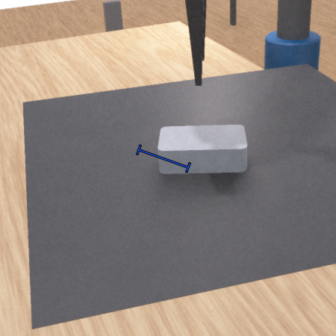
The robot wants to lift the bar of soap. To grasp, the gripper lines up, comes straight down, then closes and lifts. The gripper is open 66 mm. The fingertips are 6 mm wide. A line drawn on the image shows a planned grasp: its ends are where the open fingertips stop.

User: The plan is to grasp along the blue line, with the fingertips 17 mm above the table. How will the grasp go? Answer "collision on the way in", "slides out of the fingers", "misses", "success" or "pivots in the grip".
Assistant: slides out of the fingers
